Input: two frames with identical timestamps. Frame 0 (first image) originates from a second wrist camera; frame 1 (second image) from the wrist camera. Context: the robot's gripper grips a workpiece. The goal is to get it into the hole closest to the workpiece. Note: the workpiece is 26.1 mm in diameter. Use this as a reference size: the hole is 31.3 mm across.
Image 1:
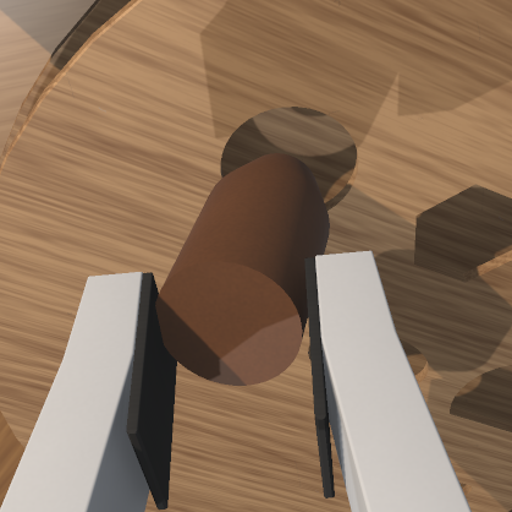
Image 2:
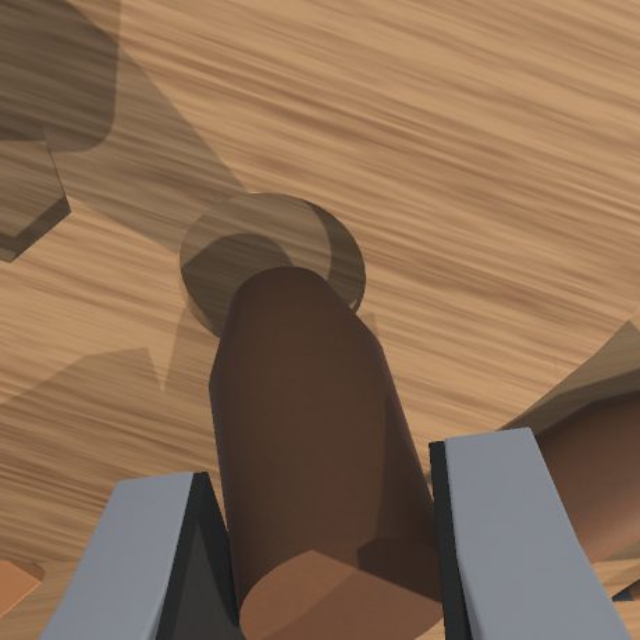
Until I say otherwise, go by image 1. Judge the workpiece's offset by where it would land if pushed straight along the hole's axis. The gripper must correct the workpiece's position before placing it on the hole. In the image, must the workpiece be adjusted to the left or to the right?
To the right

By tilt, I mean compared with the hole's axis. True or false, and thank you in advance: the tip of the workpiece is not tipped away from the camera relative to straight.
False

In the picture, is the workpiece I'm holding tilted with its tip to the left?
No

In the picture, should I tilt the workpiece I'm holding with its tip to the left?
Yes

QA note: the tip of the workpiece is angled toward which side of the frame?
Right
